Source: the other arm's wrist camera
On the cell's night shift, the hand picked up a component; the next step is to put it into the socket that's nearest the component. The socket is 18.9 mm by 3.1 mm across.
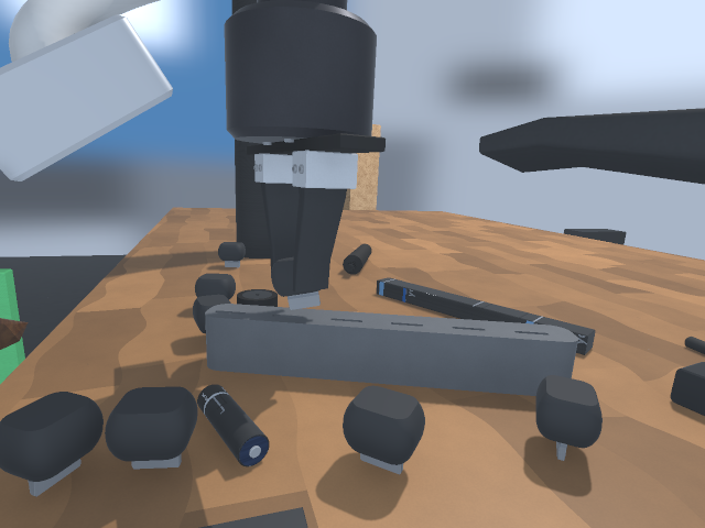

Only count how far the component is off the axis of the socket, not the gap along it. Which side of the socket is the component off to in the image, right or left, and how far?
Right, 10.5 mm
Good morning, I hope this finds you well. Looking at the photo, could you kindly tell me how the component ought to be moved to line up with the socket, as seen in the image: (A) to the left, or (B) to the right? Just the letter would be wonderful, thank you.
A
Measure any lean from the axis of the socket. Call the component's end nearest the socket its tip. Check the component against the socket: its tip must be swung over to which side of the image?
Left
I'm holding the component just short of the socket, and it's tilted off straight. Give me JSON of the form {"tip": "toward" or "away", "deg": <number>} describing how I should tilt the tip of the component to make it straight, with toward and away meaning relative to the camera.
{"tip": "away", "deg": 6}
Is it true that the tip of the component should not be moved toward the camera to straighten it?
Yes
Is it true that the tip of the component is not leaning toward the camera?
No
